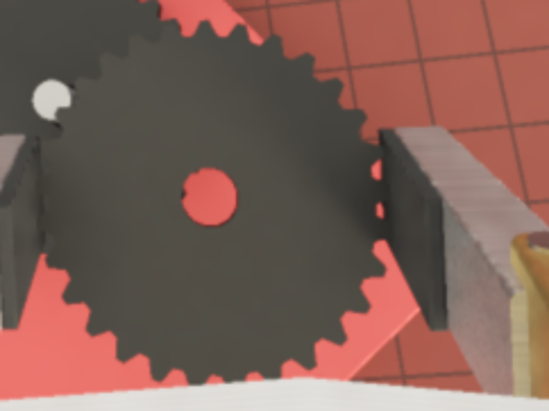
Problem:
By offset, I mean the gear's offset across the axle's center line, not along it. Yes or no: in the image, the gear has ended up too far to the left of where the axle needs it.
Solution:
No

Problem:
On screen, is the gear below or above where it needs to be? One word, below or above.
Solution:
below
